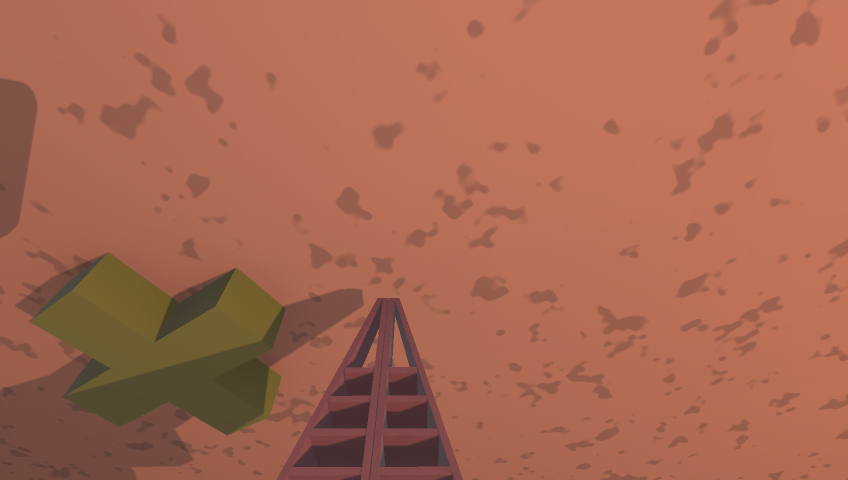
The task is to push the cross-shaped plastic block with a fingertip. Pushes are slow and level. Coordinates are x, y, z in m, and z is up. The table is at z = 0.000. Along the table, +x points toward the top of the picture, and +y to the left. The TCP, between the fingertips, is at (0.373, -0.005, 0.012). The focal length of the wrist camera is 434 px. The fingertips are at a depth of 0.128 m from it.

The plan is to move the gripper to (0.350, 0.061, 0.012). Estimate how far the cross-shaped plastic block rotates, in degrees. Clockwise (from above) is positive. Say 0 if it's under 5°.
0

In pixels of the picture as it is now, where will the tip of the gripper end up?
(187, 357)

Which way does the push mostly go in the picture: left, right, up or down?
left

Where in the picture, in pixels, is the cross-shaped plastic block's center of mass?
(173, 353)
